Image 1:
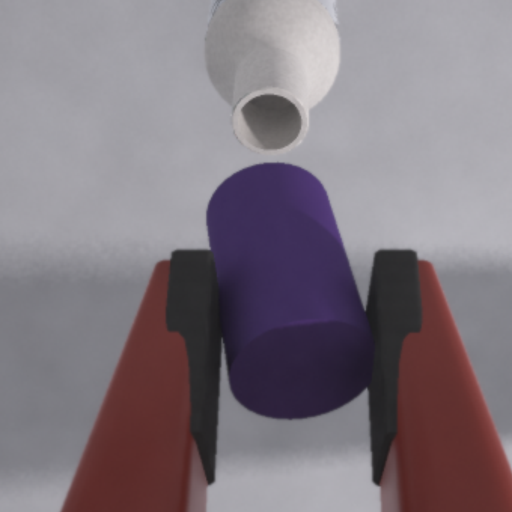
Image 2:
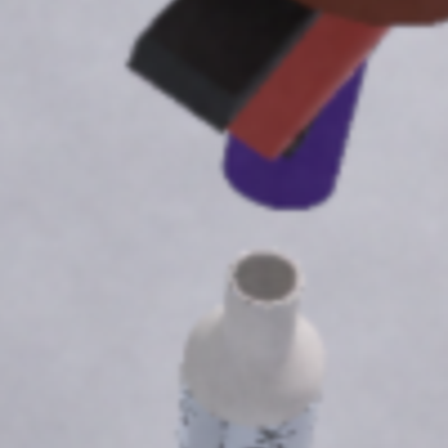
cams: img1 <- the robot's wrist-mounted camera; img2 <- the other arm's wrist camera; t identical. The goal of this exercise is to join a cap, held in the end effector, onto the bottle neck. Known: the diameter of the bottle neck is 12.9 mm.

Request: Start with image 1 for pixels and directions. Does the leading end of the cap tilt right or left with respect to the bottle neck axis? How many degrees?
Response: 9° left
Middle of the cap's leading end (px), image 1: [267, 213]
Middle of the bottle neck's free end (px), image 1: [269, 122]
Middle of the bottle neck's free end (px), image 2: [265, 276]
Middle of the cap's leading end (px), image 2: [279, 174]
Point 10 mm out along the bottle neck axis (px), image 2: [270, 236]
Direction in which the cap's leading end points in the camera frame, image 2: [-0.19, 0.67, 0.72]
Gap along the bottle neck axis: 24 mm
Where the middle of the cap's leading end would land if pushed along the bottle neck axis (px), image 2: [265, 276]
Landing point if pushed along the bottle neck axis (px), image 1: [270, 122]
